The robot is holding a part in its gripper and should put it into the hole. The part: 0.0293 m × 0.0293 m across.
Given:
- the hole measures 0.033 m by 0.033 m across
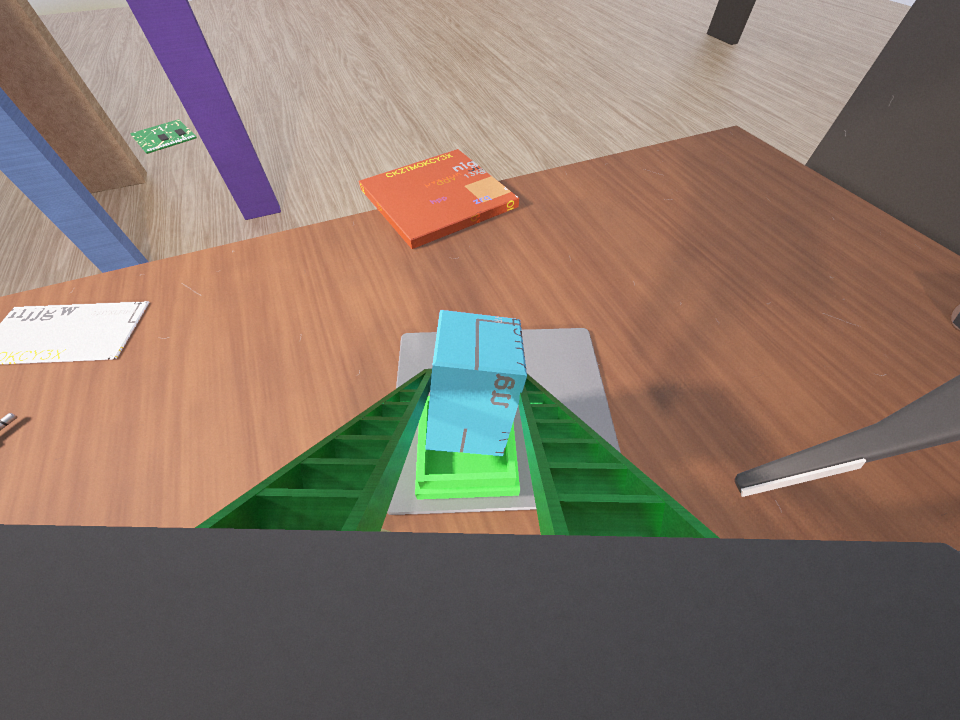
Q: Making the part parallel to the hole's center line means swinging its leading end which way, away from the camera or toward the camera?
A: Away
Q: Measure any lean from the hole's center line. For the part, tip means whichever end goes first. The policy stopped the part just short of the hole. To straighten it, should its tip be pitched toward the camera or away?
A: Its tip should be pitched away from the camera.
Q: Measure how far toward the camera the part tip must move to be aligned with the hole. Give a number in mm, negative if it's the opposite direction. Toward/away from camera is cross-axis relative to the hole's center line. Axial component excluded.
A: 2
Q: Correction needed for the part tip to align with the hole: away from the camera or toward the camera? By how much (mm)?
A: Toward, 2 mm
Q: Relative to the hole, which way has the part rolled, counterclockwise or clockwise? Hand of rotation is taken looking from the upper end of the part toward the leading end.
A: Clockwise
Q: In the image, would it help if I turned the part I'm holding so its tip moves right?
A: Yes
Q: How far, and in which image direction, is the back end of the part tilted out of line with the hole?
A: 9° to the right
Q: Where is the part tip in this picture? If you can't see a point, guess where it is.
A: [465, 423]
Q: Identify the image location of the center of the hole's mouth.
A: [466, 434]
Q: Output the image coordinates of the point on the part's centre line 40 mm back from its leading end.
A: [478, 348]
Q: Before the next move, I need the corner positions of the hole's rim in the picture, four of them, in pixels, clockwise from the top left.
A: [427, 400], [503, 398], [509, 471], [424, 474]
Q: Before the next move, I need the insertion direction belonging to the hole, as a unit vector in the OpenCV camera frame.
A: [0.00, 0.59, 0.81]
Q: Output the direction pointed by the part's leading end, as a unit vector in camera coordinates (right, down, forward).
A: [-0.14, 0.74, 0.66]
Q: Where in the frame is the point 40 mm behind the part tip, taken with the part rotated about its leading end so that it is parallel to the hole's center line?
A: [461, 367]
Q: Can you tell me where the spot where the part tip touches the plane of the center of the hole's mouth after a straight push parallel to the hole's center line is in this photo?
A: [465, 429]
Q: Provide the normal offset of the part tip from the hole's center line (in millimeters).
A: 2 mm
